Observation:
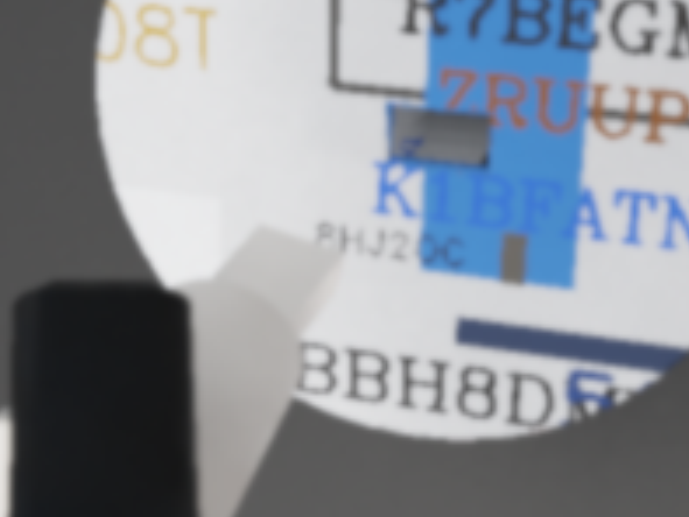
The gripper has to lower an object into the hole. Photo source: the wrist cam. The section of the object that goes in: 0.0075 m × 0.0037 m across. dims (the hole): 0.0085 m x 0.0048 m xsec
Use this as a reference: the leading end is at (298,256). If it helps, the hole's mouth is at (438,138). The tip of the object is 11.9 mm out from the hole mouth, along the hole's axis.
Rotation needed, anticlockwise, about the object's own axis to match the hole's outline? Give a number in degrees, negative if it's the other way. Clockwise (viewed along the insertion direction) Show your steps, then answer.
Across its leading end, its midline runs from (256,242) to (342,271)
Matched to the hole, that would run from (255,250) to (343,263)
So it's rolled about 12° clockwise
Answer: 12
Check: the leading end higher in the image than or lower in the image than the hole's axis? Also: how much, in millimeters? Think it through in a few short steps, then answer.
Leading end at (298,256), hole at (438,138)
Gap along the axis ≈ 11.9 mm
Pushed straight in, it lands at (343,201)
Its miss has a component of 77.3 px toward the bottom of the picture
Scale that way ≈ 11.12 px/mm
Offset = 77.3 / 11.12 = 7.0 mm
Answer: lower, 7.0 mm
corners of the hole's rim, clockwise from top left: (388,106), (490,116), (488,171), (387,160)
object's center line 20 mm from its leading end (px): (207,364)
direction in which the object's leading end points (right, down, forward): [0.41, -0.47, 0.78]
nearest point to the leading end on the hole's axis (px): (397,192)
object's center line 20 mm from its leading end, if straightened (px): (213,364)
